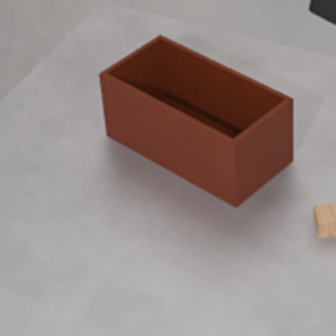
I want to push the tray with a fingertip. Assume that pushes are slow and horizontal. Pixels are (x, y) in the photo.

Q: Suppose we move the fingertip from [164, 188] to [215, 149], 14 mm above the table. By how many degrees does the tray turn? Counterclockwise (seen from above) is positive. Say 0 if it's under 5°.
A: 28
